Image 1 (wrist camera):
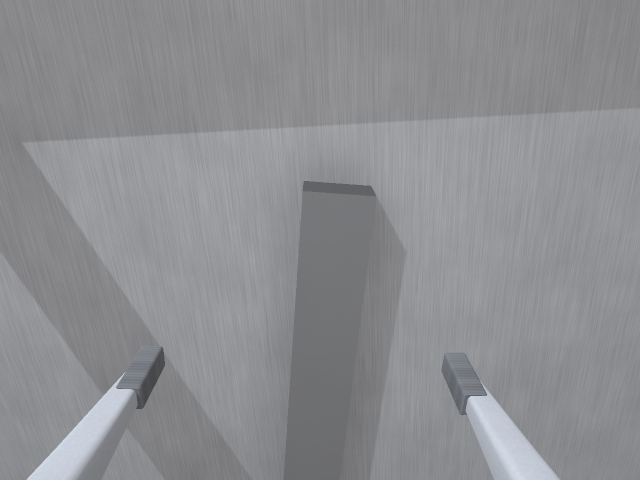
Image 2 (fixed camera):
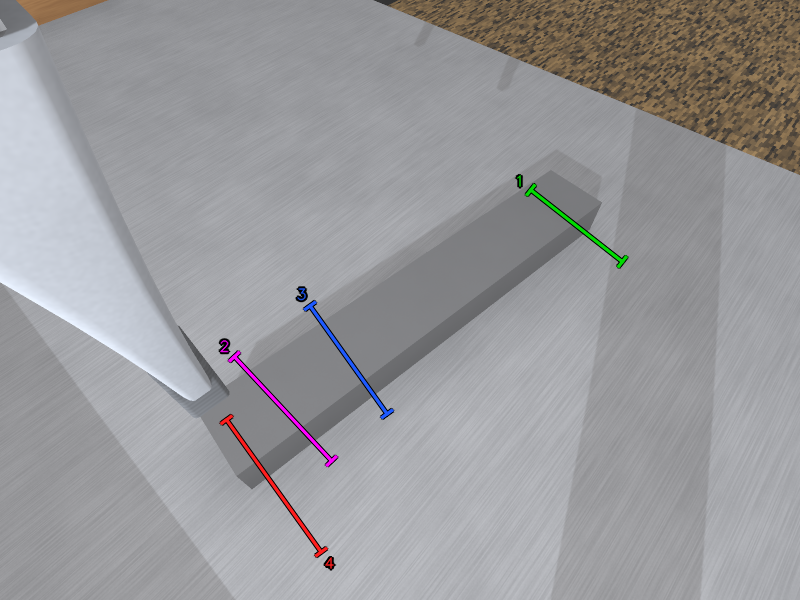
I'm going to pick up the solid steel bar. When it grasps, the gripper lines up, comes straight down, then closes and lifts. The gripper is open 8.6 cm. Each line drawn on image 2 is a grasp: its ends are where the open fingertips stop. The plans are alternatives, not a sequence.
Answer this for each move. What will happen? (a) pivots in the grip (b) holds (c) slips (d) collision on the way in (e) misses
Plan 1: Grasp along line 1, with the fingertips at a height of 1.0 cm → a
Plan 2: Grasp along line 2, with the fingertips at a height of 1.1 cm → a
